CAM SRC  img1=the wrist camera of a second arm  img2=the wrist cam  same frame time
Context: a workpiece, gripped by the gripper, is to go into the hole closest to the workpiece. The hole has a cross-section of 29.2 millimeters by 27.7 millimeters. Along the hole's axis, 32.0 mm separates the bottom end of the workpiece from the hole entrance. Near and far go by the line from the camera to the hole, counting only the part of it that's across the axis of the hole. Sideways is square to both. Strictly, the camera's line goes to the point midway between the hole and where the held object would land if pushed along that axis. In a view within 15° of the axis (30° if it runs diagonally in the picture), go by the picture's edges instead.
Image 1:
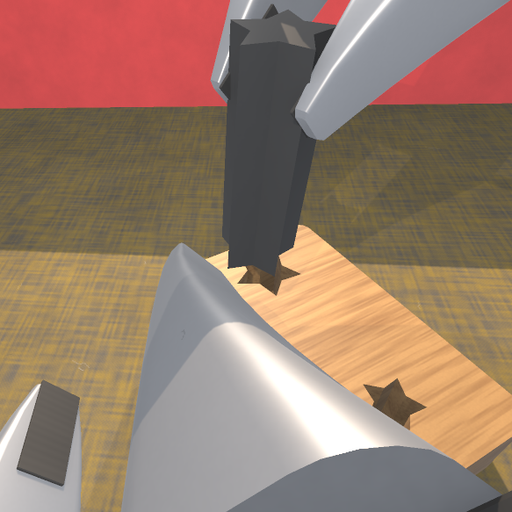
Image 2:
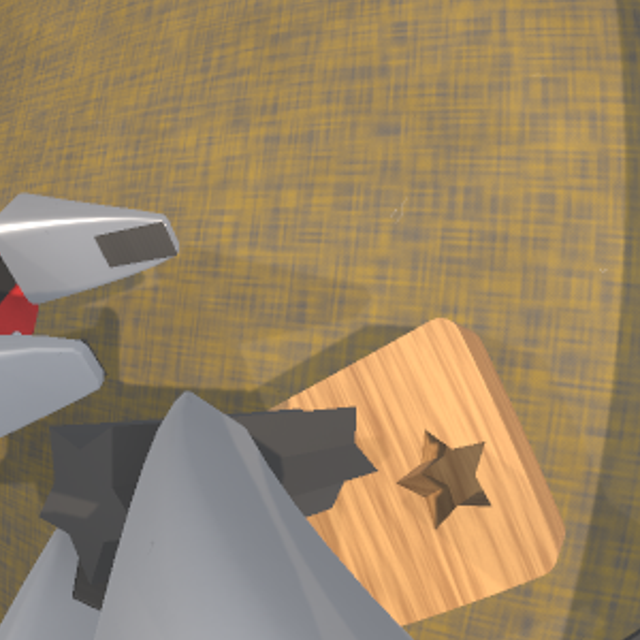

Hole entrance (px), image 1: [266, 271]
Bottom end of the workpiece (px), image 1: [255, 250]
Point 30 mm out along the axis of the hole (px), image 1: [270, 217]
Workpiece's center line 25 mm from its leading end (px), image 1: [262, 195]
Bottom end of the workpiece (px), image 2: [329, 453]
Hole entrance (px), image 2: [446, 478]
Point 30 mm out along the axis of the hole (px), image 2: [414, 494]
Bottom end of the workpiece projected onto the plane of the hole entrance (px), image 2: [375, 444]
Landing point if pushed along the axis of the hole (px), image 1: [252, 308]
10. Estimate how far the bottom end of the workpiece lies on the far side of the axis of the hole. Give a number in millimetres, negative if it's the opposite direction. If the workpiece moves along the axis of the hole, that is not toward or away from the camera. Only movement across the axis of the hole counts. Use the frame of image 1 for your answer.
-23
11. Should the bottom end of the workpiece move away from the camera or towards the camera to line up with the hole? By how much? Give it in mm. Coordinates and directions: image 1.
23 mm away
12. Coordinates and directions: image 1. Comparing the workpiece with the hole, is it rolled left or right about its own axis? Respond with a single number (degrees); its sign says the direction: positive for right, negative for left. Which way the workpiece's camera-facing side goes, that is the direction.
13
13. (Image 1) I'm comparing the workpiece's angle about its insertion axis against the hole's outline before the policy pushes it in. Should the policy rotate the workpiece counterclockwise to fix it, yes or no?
No.
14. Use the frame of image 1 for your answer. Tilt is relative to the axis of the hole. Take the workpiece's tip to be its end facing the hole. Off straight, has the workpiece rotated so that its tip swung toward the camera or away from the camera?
Away from the camera
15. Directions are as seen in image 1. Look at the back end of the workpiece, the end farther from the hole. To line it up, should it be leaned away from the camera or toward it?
Away
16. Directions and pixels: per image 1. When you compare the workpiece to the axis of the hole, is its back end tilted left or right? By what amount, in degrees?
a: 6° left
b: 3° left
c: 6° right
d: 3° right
d
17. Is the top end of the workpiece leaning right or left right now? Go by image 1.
Right
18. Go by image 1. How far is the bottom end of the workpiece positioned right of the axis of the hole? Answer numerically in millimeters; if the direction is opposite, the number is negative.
-5
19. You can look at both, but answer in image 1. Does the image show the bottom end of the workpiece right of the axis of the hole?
No
